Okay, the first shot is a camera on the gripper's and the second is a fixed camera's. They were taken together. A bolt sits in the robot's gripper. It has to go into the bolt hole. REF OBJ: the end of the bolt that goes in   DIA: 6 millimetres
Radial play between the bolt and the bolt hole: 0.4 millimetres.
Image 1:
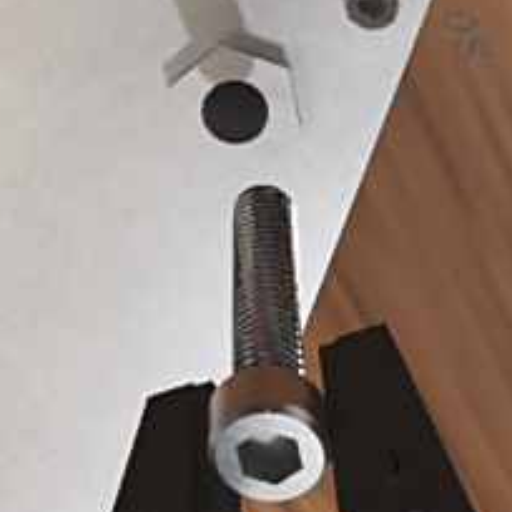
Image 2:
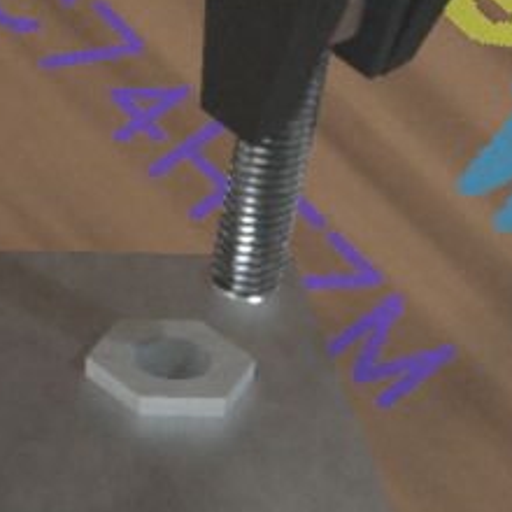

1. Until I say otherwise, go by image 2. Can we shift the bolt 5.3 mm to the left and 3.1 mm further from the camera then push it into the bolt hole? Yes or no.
No. Swing the bolt's back end 5 degrees to the left and 7 degrees further from the camera, pivoting on its tip. Then make that move, and push it straight in.
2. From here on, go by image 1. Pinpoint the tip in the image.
[263, 209]
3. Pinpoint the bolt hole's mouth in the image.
[235, 112]
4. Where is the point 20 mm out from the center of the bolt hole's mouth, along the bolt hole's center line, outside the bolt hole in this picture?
[231, 204]
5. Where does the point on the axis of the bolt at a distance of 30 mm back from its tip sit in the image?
[269, 447]
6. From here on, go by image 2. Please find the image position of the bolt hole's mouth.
[171, 358]
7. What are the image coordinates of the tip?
[243, 282]
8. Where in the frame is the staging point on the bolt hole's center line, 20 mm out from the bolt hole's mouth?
[190, 146]
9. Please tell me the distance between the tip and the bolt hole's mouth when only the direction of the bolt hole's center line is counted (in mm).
9.8 mm
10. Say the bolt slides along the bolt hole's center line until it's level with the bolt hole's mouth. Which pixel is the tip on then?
[233, 385]
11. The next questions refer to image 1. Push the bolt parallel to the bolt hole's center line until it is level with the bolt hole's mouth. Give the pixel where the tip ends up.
[263, 164]
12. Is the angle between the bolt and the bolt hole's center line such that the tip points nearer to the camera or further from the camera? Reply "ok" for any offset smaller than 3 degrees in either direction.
nearer
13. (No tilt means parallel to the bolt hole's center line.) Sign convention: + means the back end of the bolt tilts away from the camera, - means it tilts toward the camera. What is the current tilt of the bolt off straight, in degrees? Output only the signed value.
+8
